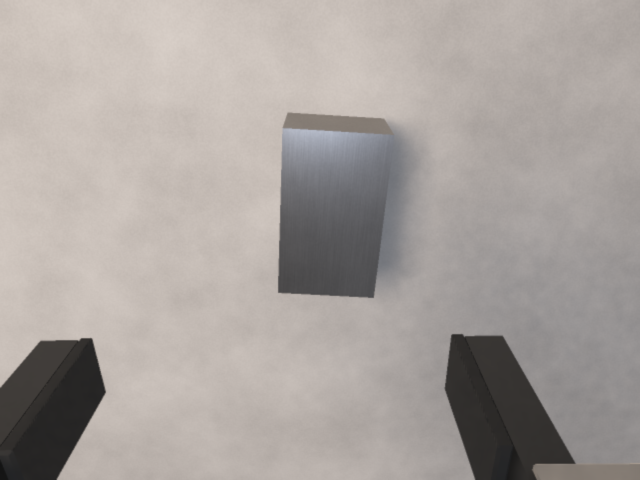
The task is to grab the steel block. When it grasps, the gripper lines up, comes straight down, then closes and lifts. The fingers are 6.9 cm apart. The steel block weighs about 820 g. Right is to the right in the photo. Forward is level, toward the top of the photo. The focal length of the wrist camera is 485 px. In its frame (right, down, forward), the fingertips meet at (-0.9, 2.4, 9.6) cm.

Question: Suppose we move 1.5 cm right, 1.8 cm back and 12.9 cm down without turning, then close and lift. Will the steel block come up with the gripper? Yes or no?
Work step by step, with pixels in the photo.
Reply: Open fingertips: (256, 210) and (408, 208)
Their height above the table: 1.3 cm
Way in: clear.
The fingers overlap it by 2.0 cm from their tips.
Width at the pads: 4.3 cm
Once gripped, the pads press on it head-on.
Weight: about 820 g
Center of mass: (330, 205), 0.3 cm horizontally from the middle of where it's gripped
The pads can hold that.
Answer: Yes

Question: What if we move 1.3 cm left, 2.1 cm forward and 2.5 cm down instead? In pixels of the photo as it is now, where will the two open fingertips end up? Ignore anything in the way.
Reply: (70, 217) and (374, 214)

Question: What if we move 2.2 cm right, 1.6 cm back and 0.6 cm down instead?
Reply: (222, 403) and (530, 400)
